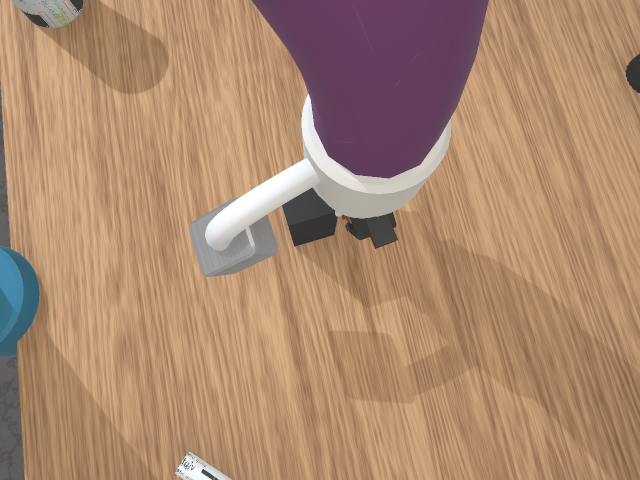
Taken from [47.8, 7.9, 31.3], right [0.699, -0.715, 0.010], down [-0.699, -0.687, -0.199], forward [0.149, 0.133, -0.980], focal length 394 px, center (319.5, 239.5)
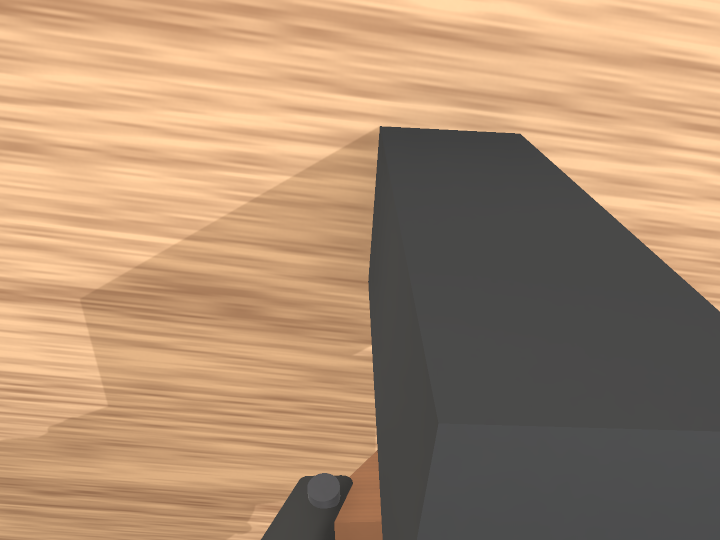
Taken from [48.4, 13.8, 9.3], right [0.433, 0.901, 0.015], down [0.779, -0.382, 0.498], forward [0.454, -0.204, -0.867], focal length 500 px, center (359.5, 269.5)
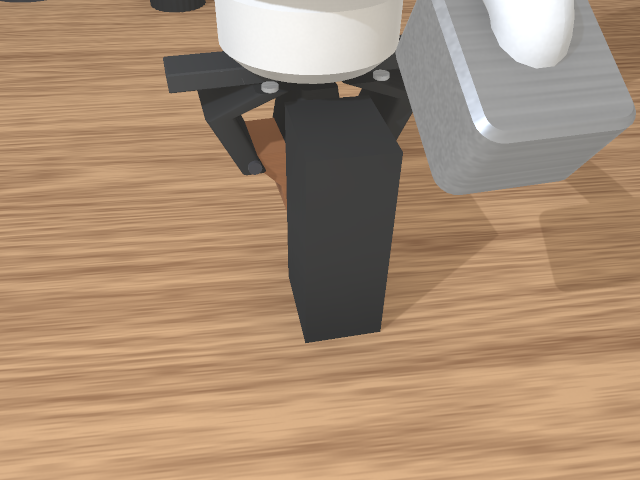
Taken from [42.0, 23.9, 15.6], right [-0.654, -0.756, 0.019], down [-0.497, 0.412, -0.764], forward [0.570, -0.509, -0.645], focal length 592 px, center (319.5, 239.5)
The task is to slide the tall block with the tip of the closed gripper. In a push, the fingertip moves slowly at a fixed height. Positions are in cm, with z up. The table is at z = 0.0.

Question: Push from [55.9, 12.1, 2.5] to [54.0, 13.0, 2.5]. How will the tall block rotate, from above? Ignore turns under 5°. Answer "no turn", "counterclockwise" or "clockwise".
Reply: no turn
